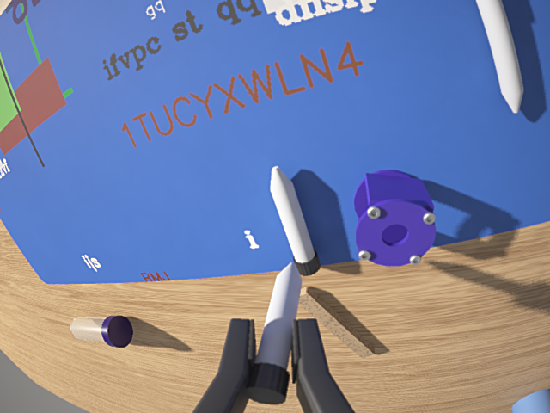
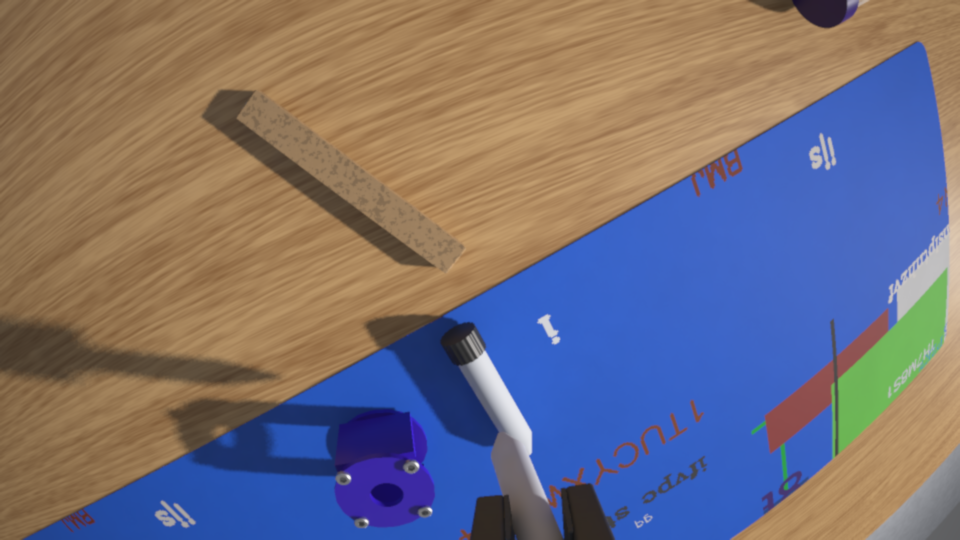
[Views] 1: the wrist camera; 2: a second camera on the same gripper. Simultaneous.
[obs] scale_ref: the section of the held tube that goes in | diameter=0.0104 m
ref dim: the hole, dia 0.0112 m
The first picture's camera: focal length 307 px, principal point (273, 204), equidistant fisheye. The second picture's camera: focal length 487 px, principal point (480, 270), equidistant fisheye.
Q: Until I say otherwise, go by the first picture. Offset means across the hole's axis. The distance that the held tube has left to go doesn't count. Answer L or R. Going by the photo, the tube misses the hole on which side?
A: L
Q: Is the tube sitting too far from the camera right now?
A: Yes
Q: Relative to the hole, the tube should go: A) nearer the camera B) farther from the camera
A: A
